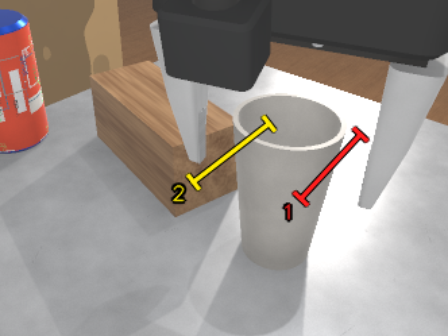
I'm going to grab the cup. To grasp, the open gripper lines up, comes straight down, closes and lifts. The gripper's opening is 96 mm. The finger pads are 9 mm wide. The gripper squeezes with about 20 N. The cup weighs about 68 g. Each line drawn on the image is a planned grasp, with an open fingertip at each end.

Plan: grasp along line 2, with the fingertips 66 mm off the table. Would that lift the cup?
No.
